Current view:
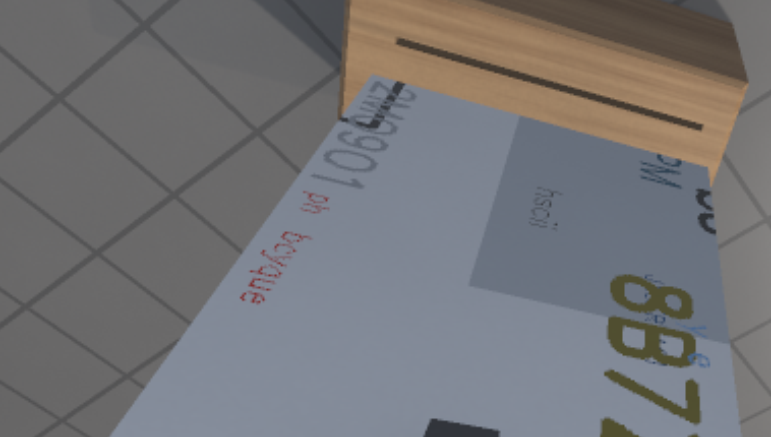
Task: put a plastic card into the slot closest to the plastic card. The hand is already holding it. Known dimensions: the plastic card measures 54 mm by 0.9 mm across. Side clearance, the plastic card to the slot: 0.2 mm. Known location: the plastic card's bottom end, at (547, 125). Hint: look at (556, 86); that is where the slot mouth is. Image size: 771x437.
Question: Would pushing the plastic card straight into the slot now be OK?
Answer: Yes. It's lined up and straight, so guide it straight in.
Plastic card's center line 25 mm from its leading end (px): (530, 199)
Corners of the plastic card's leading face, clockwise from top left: (381, 76), (700, 164), (698, 169), (381, 81)
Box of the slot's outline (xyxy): [401, 38, 698, 130]
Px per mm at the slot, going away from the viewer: 5.4
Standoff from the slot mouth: 16.7 mm
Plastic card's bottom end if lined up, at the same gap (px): (547, 125)
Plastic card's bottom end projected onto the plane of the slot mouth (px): (556, 86)
